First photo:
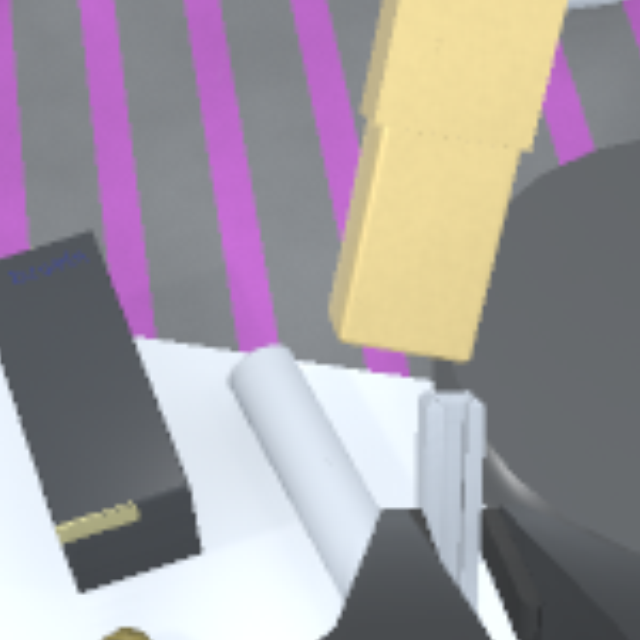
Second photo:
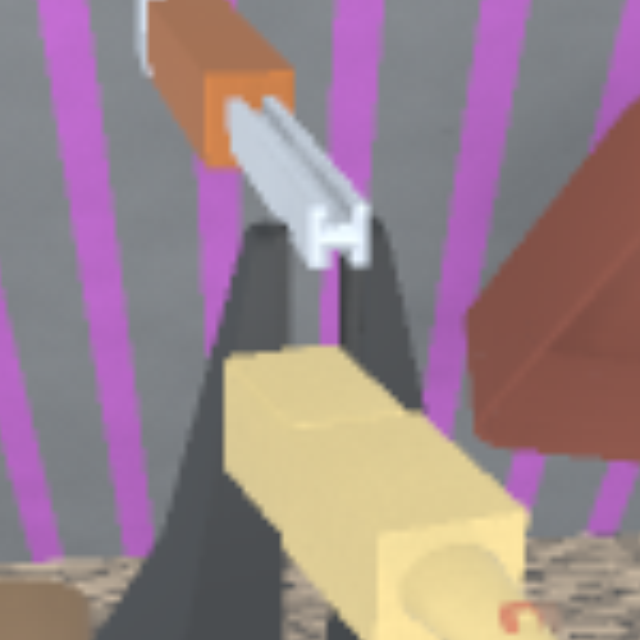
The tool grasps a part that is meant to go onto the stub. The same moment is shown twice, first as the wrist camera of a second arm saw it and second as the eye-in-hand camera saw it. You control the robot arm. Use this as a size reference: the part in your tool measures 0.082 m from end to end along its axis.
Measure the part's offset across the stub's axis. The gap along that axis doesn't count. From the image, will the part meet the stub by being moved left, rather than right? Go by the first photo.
No
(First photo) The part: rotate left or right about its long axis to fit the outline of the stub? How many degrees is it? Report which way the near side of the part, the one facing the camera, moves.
0°
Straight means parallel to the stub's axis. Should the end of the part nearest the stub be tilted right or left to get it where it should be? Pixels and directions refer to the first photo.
right
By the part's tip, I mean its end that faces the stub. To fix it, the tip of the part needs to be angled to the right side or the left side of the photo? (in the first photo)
It needs to be angled to the right side.
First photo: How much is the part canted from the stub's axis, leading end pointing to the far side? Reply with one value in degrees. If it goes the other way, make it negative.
2
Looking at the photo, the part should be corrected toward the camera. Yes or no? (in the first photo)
No
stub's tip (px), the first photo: (451, 393)
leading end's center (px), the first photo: (395, 338)
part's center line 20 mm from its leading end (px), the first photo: (451, 90)
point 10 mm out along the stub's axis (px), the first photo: (454, 285)
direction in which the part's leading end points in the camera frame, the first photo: [-0.17, 0.91, 0.37]
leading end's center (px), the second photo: (280, 407)
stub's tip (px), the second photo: (341, 239)
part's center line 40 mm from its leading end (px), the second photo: (463, 596)
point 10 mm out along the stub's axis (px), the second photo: (363, 267)
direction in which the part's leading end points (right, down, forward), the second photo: [-0.34, -0.52, 0.78]
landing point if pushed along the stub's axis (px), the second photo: (267, 382)
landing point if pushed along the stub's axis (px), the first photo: (394, 425)
